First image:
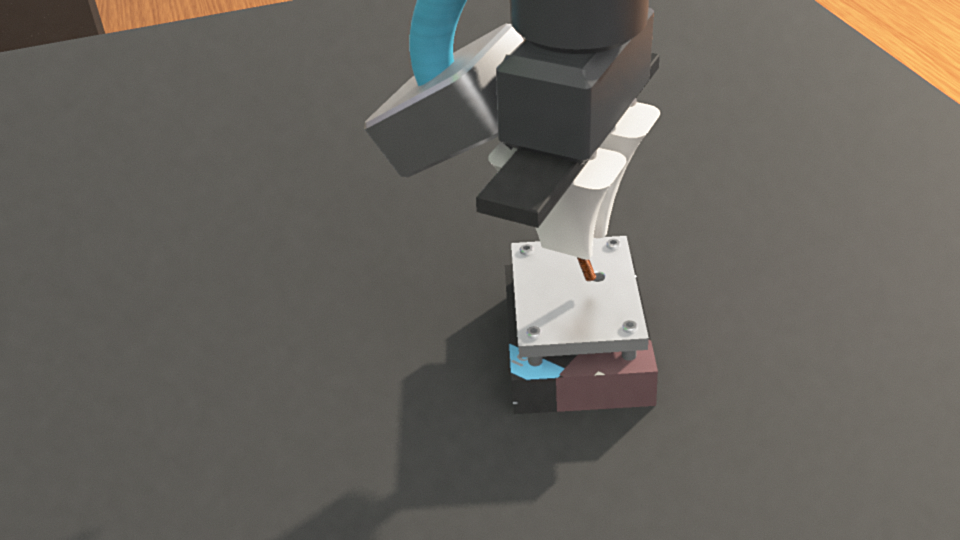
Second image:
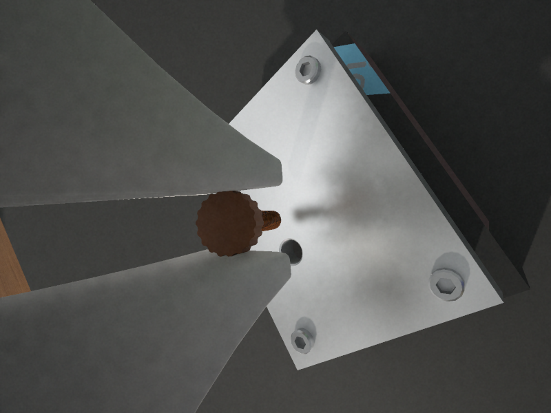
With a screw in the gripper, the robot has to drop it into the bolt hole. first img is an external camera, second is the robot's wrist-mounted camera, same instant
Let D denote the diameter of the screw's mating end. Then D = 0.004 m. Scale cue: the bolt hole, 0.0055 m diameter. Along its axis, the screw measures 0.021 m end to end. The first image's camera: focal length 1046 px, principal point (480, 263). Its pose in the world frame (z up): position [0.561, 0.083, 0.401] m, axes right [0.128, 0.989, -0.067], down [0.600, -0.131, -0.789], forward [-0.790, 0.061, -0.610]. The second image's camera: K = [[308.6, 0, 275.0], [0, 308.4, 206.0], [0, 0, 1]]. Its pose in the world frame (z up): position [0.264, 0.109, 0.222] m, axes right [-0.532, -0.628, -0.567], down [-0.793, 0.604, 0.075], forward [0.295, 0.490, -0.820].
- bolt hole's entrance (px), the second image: (290, 252)
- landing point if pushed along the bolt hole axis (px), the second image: (285, 217)
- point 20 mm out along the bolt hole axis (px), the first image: (597, 231)
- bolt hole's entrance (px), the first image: (597, 276)
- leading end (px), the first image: (590, 278)
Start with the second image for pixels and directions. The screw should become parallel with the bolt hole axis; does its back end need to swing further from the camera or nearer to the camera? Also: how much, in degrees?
further, 17°
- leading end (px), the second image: (272, 220)
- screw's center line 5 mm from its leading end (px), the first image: (586, 267)
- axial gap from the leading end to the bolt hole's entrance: 5.0 mm
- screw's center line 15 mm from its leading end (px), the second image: (242, 222)
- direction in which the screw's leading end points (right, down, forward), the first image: [0.35, 0.78, 0.52]
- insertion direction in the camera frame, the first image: [0.07, 0.79, 0.61]
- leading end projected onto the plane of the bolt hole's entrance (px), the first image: (590, 289)
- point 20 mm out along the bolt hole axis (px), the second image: (227, 275)
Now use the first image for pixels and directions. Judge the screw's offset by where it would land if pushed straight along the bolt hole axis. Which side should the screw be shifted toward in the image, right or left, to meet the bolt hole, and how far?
Right, 2.4 mm
